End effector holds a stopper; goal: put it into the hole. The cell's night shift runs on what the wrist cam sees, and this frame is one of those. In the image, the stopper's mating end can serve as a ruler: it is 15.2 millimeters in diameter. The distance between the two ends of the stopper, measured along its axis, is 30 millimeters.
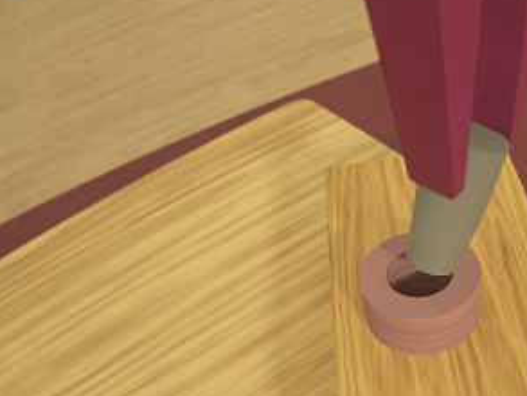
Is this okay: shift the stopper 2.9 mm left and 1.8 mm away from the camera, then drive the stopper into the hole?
Not yet. Swing the stopper's top 19.0 degrees left and 11.3 degrees toward the camera, pivoting on its tip. Then make that move, and push it straight in.
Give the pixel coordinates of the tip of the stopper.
(431, 260)
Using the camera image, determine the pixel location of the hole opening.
(419, 272)
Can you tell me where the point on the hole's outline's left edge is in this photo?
(385, 275)
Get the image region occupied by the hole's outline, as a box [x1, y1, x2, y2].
[385, 248, 453, 297]
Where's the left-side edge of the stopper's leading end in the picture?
(406, 254)
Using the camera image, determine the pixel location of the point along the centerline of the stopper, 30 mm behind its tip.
(470, 136)
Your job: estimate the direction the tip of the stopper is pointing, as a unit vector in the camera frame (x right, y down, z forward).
[-0.24, 0.82, 0.53]
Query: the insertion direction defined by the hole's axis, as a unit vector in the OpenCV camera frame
[0.09, 0.71, 0.70]
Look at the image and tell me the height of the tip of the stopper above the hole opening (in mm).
5.3 mm
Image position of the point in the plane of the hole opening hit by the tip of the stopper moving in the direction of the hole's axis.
(433, 276)
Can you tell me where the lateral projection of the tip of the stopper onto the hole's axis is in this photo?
(418, 255)
